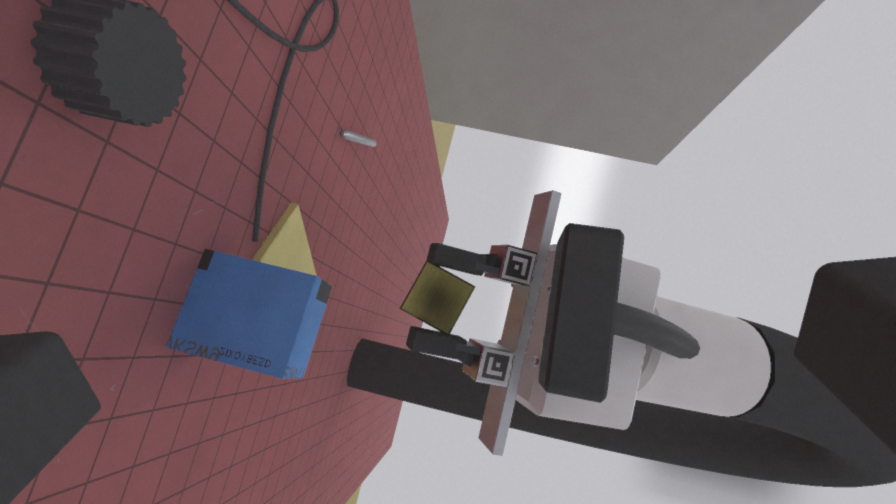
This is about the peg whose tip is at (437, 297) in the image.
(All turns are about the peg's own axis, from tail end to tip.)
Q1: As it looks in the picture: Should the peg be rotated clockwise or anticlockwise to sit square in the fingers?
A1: anticlockwise
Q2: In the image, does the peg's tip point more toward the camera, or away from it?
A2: toward
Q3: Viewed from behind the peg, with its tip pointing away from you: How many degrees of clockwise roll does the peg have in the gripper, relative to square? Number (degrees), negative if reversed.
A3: -15.3
